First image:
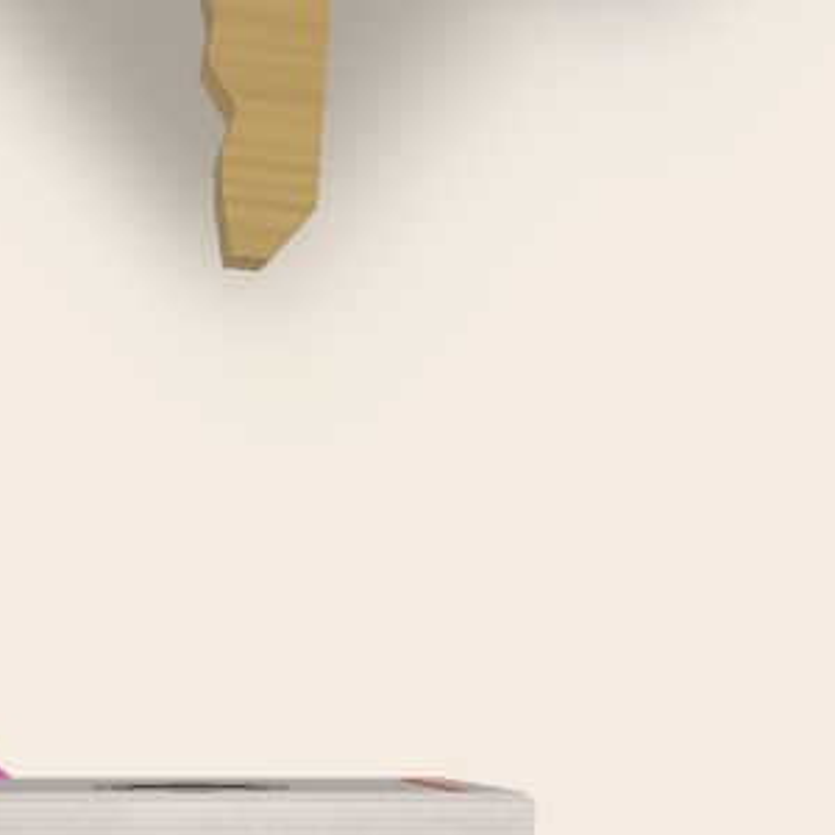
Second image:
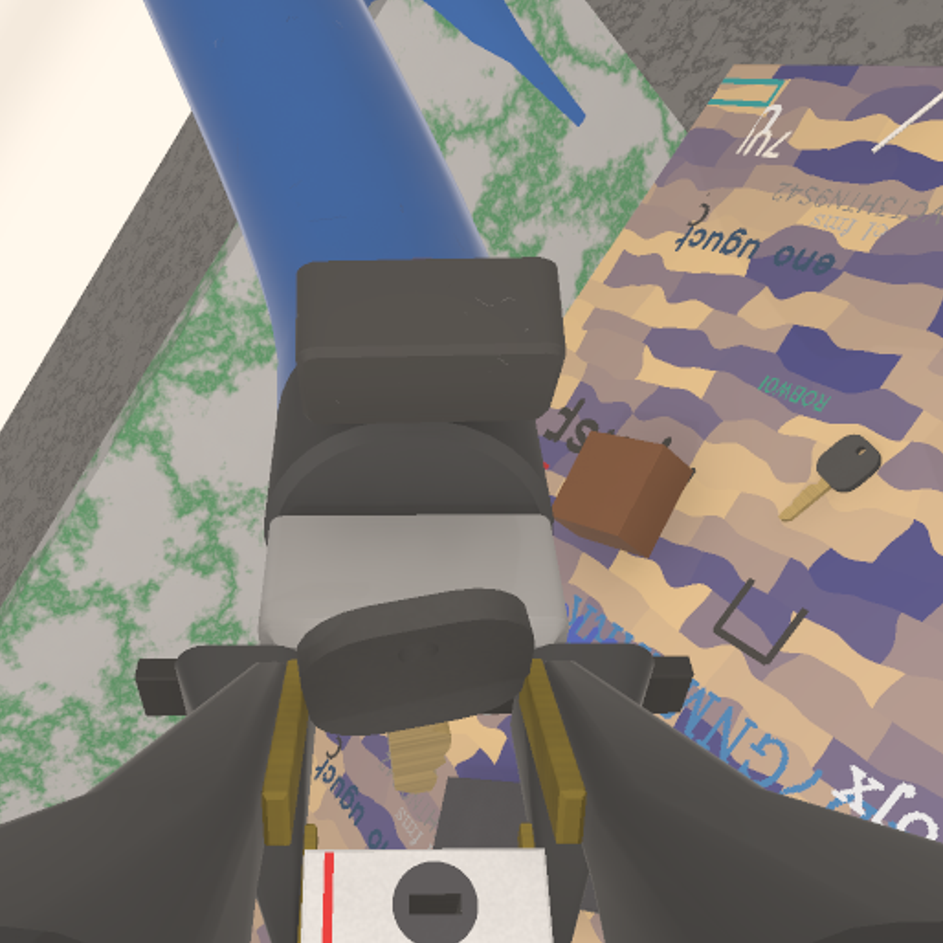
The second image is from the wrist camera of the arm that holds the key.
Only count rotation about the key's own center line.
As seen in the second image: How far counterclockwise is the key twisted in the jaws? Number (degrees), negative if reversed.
10
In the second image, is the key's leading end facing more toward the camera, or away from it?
Away
